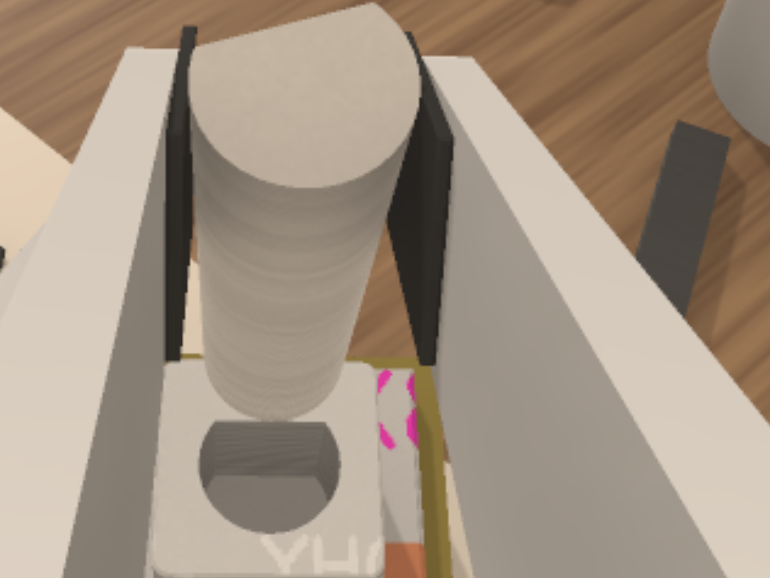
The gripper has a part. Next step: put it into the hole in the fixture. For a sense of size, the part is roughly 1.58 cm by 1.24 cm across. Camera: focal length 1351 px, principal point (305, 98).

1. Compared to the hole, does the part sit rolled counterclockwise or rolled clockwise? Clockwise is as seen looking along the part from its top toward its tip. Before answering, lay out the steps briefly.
Across its tip, its midline runs from (206, 370) to (340, 331)
Matched to the hole, that would run from (203, 349) to (343, 351)
So it's rolled about 17° counterclockwise
=> counterclockwise
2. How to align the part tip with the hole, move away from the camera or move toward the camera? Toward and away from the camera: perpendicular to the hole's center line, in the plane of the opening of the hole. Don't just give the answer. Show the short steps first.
Tip at (273, 350), hole at (269, 462)
Gap along the axis ≈ 26.4 mm
Pushed straight in, it lands at (266, 441)
Its miss has a component of 20.7 px away from the camera
Scale that way ≈ 7.57 px/mm
Offset = 20.7 / 7.57 = 2.7 mm
=> toward
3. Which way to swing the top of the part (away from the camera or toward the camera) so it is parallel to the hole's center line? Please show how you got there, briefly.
If it were straight, the part would be seen about 26° from end-on
It's seen about 16° from end-on
Its top leans 26 - 16 = 10° toward the camera, so its tip points away from the camera
=> away
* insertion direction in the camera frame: [-0.06, 0.59, 0.80]
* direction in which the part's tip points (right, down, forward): [-0.05, 0.44, 0.90]
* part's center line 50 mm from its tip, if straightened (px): (297, 82)
